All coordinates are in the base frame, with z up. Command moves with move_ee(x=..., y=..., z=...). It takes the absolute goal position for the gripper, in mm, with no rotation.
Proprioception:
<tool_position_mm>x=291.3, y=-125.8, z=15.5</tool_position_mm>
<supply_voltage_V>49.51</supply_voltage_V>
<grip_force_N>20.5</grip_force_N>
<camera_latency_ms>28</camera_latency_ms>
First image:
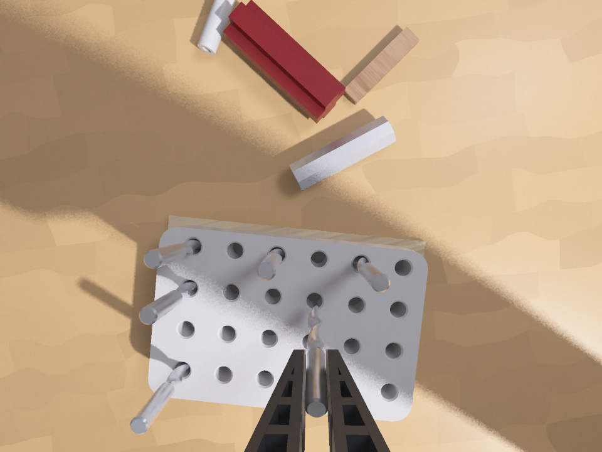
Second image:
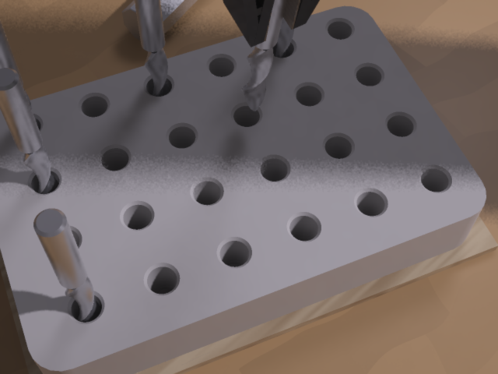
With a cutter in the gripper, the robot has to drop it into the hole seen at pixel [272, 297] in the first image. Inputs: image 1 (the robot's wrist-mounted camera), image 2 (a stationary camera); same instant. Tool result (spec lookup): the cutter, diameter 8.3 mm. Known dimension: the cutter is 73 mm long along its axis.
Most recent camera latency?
28 ms

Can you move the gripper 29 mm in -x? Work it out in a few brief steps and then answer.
Now at x=291.3, y=-125.8, z=15.5
Move by x=-29.0, y=0.0, z=0.0
x: 291.3 - 29.0 = 262.3
y: -125.8 + 0.0 = -125.8
z: 15.5 + 0.0 = 15.5
Answer: move_ee(x=262.3, y=-125.8, z=15.5)
